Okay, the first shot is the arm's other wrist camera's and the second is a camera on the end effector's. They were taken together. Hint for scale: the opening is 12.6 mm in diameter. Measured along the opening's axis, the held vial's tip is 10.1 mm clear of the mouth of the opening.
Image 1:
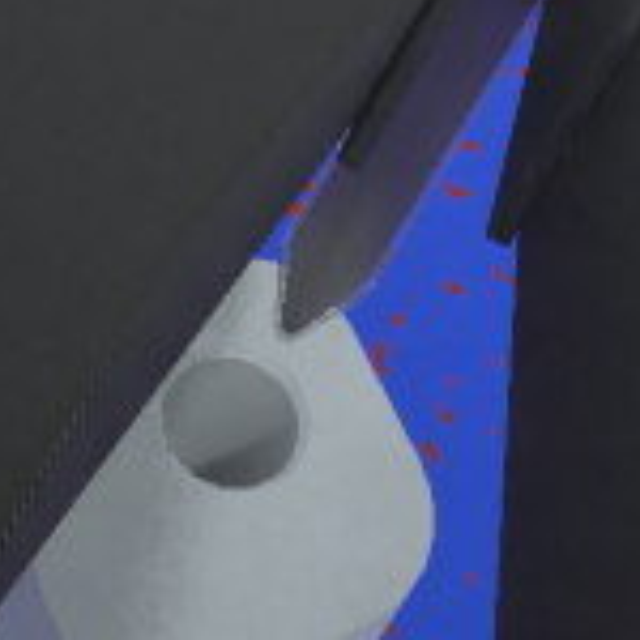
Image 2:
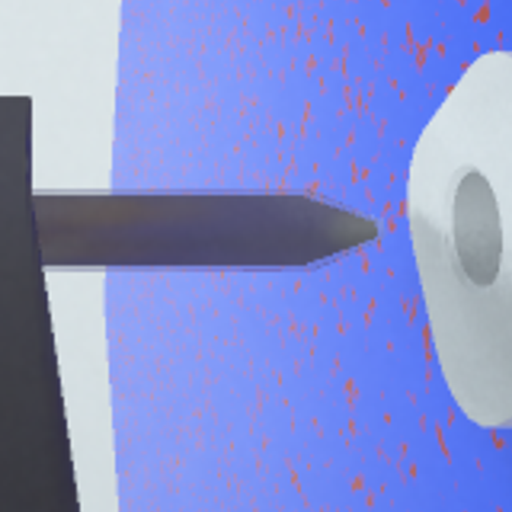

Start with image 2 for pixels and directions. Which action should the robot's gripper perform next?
It's lined up and straight, so guide it straight in.
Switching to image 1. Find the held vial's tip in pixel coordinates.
[286, 332]
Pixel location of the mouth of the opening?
[235, 413]
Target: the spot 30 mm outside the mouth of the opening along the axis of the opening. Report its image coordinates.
[395, 151]
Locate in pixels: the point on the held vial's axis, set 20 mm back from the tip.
[393, 153]
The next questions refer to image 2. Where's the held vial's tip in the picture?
[381, 229]
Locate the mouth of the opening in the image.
[470, 228]
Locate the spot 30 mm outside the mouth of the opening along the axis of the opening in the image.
[200, 227]
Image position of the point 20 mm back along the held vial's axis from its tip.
[199, 229]
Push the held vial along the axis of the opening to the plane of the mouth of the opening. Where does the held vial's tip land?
[472, 230]
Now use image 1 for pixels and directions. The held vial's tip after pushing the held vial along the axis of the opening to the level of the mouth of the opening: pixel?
[233, 418]
